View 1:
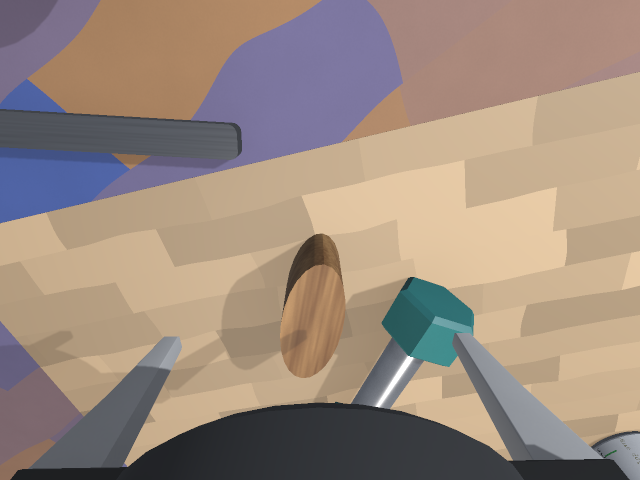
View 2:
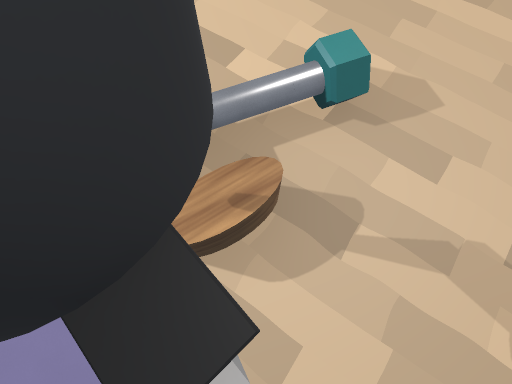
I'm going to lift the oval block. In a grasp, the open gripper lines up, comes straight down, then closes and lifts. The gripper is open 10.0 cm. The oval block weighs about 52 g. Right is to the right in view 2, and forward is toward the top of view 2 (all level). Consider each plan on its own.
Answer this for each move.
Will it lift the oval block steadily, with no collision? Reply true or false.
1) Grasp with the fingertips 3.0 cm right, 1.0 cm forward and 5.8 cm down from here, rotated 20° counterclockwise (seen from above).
true
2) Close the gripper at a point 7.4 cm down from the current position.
false
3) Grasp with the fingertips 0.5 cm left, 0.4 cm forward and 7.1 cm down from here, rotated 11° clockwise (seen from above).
false
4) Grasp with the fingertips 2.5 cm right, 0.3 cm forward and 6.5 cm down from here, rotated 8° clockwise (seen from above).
true
